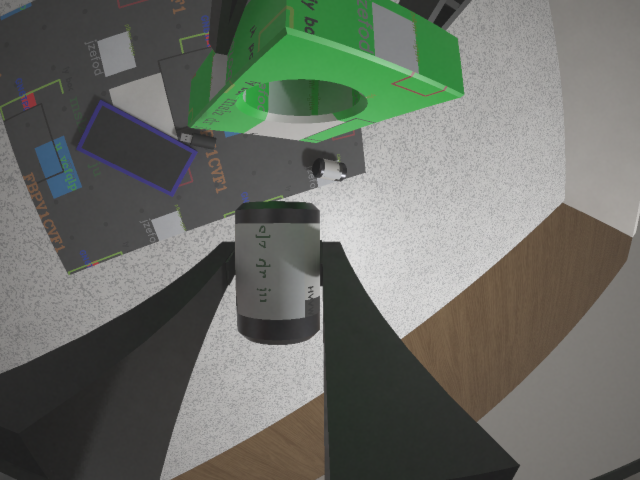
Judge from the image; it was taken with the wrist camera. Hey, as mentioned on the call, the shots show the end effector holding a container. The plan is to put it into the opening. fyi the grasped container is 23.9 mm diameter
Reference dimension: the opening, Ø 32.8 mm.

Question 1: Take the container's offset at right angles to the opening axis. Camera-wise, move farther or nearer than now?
Nearer
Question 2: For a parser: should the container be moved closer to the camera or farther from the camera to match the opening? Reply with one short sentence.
It should be moved closer to the camera.
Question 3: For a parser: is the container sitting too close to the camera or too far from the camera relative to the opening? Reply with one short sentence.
It is too far from the camera.
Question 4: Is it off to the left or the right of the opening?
left
